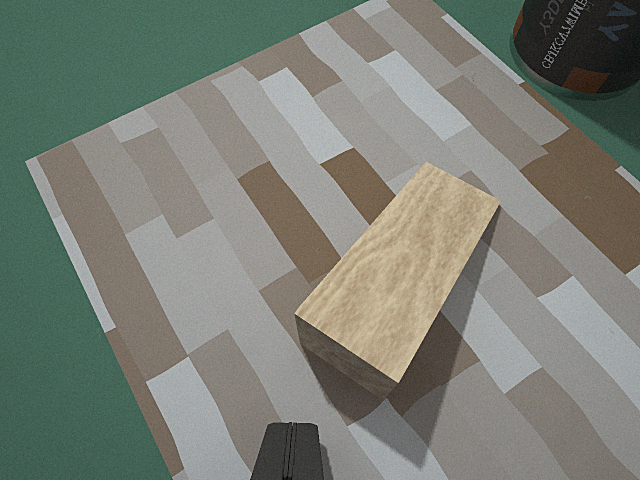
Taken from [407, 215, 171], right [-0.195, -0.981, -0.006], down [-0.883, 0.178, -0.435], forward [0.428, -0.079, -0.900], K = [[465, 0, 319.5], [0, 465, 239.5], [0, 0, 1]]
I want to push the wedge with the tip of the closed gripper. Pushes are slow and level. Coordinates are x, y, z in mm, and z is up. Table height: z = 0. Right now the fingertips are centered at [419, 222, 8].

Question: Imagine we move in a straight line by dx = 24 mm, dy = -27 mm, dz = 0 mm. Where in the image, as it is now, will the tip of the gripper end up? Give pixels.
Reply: [356, 339]

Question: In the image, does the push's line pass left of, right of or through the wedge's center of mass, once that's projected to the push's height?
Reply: Through it

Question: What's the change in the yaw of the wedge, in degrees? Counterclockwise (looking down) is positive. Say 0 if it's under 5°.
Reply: 0
